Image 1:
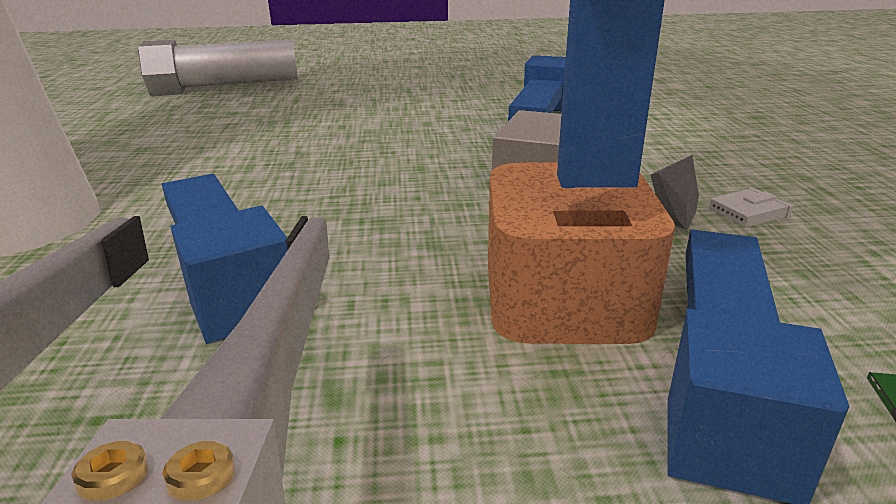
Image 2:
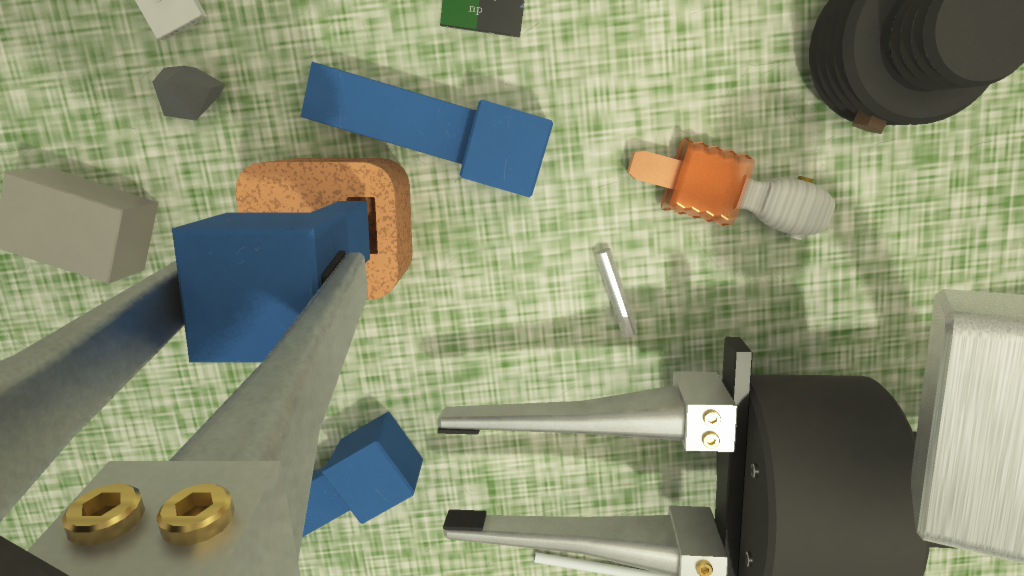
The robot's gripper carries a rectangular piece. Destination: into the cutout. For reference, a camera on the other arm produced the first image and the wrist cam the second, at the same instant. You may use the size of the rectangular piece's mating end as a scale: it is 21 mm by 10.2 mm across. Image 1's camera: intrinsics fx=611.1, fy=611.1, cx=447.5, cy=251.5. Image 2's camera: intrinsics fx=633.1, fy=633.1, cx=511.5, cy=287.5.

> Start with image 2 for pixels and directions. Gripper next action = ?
It's lined up and straight, so push it straight in.
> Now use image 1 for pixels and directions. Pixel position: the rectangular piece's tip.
(596, 180)
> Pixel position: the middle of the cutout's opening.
(592, 218)
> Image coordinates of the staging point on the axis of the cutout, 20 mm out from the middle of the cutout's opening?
(599, 153)
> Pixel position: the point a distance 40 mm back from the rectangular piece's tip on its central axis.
(612, 32)
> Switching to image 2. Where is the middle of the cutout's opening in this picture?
(362, 225)
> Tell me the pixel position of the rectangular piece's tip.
(354, 230)
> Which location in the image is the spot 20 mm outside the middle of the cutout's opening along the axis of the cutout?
(348, 234)
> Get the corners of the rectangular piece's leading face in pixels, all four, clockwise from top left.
(338, 200), (367, 200), (370, 259), (341, 259)
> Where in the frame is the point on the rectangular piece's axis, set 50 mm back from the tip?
(310, 258)
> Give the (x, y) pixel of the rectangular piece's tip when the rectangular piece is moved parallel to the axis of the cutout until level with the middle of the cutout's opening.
(362, 225)
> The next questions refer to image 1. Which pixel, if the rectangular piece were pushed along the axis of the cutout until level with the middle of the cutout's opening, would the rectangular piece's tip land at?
(591, 218)
